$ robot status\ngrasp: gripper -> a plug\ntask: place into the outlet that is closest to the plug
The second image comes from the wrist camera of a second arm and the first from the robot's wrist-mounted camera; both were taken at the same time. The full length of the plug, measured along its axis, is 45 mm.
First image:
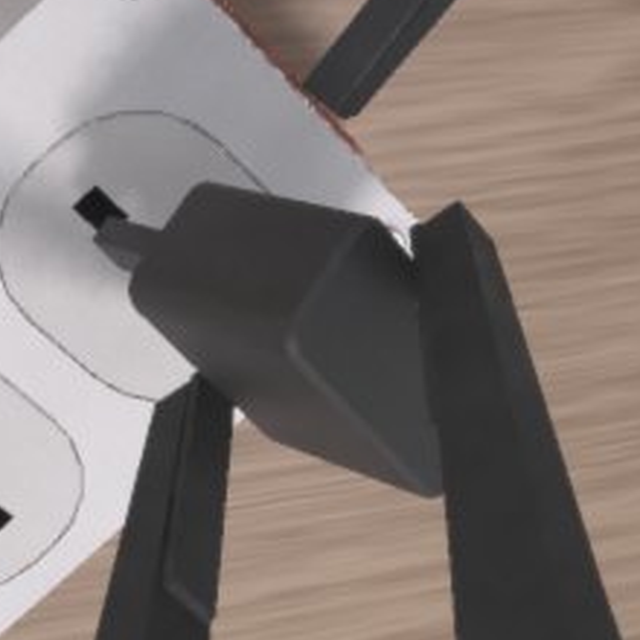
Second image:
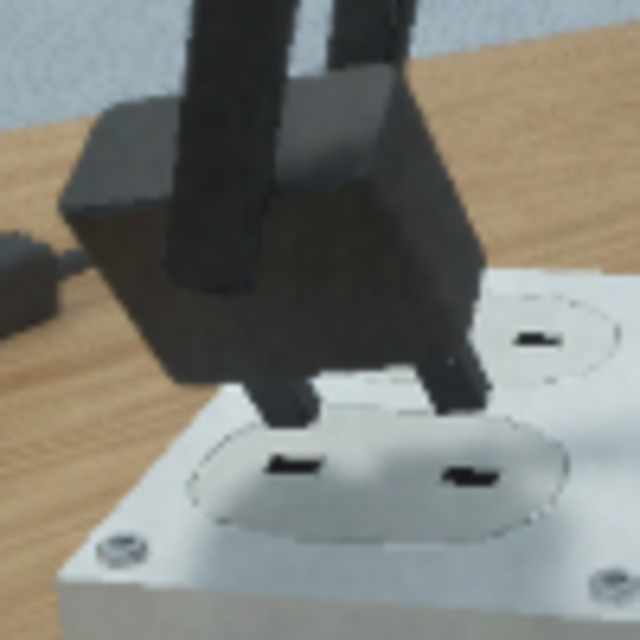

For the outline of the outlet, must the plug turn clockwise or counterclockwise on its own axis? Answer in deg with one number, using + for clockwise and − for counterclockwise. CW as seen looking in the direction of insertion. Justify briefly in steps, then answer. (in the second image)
Across its tip, its midline runs from (274, 420) to (490, 400)
Matched to the outlet, that would run from (273, 422) to (491, 398)
So it's rolled about 2° clockwise
So: -2

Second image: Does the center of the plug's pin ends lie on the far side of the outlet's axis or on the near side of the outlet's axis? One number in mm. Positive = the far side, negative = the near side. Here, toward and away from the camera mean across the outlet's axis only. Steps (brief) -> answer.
The second image: tip at (380, 410), outlet at (381, 471)
The first image: tip at (160, 290), outlet at (155, 263)
Let g be the gap along the axis, d the offset away from the second image's camera, and s the offset to the right in the second image
s ≈ 0.2 mm
In the second image it looks 7.3 mm out along the axis: 0.9 g + 0.44 d = 7.3
In the first image it looks -0.9 mm across the axis (right is positive): -0.79 d - 0.61 s = -0.9
Solving: g = 7.6 mm, d = 1.0 mm
So: 1.0

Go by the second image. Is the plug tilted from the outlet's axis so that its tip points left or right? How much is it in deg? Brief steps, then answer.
Tip at (380, 410)
30 mm back along its center line: (284, 237)
If it were straight, that would be at (370, 172)
The difference has a component of 86.7 px left
At about 9.02 px/mm, that's 86.7 / 9.02 = 9.6 mm
Its back end leans asin(9.6 / 30) = 19° that way, so its tip points right
So: 19 degrees right

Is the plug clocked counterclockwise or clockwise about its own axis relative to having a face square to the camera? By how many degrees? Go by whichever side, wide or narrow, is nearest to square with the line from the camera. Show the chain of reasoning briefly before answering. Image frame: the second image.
Across its tip, its midline runs from (274, 420) to (490, 400)
Square to the camera, that would run from (276, 469) to (483, 353)
So it's rolled about 33° clockwise
So: 33 degrees clockwise

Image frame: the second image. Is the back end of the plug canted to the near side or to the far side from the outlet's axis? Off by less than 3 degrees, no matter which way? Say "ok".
near side

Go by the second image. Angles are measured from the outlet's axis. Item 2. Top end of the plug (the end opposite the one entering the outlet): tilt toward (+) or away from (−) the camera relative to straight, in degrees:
23°
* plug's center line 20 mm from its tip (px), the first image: (259, 321)
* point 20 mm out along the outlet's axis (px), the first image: (183, 326)
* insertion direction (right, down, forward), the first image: [-0.28, -0.33, 0.90]
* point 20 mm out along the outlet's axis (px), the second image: (374, 318)
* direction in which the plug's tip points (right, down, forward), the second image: [0.25, 0.69, 0.68]
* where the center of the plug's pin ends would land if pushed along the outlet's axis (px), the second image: (383, 467)
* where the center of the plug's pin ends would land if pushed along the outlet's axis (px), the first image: (150, 267)
